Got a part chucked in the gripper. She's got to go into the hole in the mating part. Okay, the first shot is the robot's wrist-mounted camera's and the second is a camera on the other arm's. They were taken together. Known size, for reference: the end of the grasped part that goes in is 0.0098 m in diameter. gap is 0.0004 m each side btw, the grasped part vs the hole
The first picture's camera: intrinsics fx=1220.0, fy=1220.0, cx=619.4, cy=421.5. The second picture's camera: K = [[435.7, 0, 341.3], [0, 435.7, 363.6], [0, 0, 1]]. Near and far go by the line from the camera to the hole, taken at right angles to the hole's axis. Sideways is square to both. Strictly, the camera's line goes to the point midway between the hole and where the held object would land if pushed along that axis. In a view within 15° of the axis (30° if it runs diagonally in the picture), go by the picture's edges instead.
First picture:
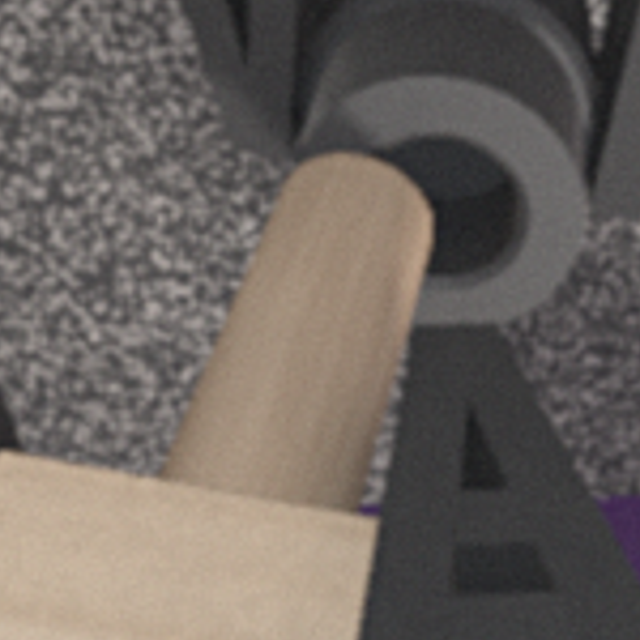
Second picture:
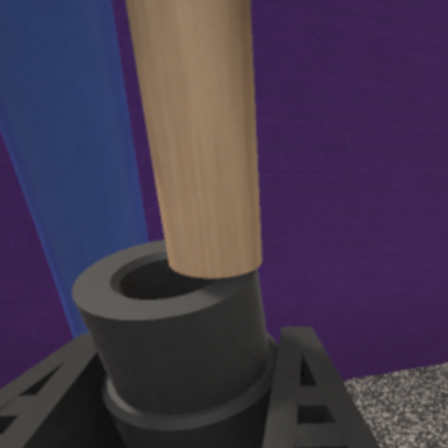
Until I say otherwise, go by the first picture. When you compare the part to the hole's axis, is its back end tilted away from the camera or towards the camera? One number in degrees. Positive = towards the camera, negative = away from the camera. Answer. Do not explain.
-5

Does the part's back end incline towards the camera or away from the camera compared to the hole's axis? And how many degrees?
Away, 5°

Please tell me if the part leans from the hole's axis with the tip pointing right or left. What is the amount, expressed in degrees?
Right, 4°

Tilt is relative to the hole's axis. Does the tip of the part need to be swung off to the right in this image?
No.

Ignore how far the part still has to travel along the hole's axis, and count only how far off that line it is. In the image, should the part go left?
No

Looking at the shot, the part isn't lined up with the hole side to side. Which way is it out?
Left
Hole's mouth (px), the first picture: [439, 214]
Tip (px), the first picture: [355, 220]
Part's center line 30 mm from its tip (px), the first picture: [227, 594]
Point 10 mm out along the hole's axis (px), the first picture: [428, 302]
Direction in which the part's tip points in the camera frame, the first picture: [0.04, -0.70, 0.72]
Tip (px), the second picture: [216, 260]
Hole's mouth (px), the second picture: [168, 272]
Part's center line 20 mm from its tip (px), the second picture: [192, 31]
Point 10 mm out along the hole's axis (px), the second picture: [140, 175]
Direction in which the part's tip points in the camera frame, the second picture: [-0.06, 0.83, 0.55]
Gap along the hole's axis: 0.7 mm
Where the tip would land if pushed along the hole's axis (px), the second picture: [217, 266]
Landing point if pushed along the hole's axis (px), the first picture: [357, 214]

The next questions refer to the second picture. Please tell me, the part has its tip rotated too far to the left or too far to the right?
Too far to the left.

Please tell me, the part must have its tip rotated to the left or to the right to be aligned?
To the right.
